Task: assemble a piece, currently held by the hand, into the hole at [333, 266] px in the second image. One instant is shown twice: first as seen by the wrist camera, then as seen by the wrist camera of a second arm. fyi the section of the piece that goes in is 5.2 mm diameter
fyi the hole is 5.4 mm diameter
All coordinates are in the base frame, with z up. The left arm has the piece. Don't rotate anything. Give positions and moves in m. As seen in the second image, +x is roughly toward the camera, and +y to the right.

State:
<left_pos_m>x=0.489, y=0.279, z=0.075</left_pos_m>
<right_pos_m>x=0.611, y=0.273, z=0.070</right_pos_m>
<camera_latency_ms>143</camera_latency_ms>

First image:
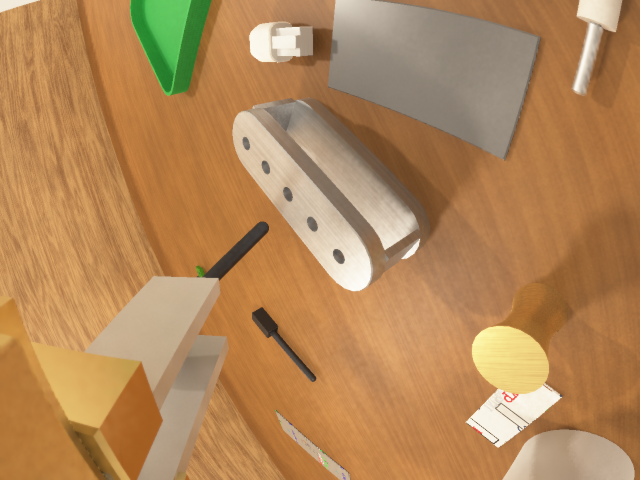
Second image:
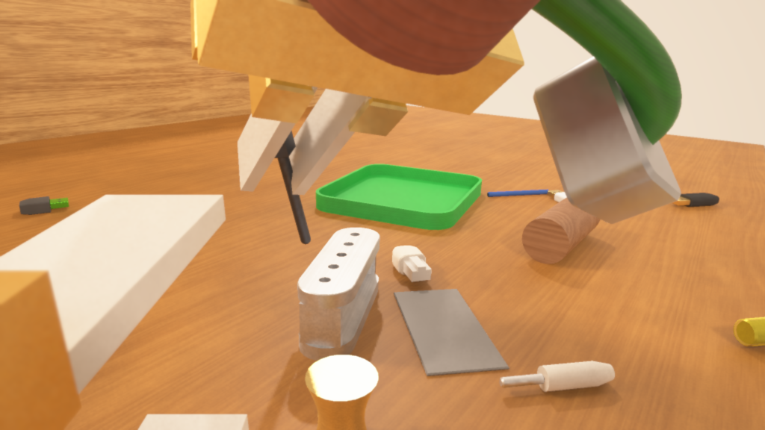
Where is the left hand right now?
x=0.489, y=0.279, z=0.075
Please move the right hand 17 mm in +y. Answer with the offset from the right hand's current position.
x=0.000, y=0.017, z=0.000
